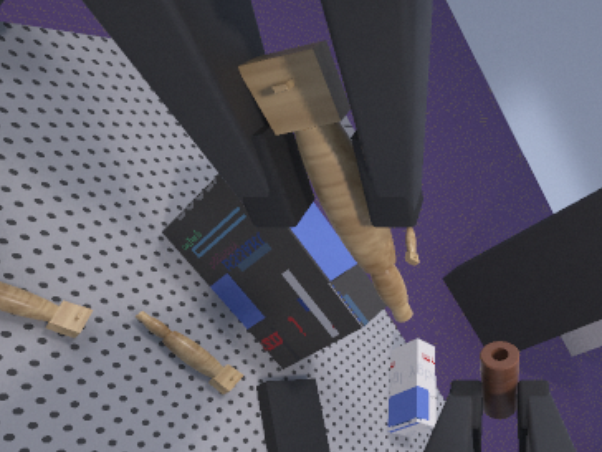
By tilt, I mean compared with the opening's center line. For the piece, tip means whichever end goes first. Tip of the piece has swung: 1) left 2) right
2
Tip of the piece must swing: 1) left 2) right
1
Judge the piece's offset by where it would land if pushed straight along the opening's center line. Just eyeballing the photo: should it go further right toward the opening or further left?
It should go further right.
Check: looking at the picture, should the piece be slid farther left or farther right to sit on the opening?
Farther right
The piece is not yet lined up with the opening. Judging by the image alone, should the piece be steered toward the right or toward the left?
Toward the right
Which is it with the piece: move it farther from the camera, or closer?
Move it closer to the camera, 7.1 mm.
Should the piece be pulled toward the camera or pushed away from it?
pulled
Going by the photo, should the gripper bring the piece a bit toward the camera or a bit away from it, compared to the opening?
A bit toward the camera, 7.1 mm.
